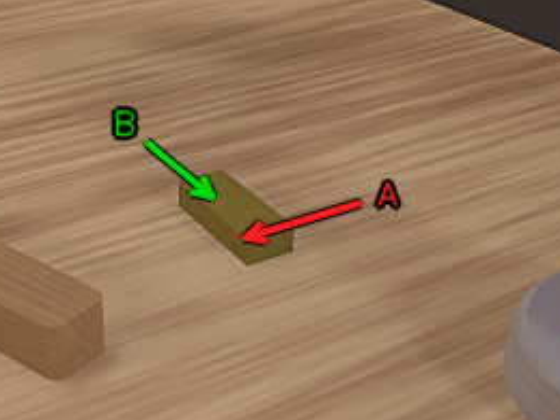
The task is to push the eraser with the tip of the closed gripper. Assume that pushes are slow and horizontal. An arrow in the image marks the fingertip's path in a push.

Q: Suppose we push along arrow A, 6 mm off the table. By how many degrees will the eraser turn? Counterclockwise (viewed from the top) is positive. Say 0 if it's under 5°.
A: -42
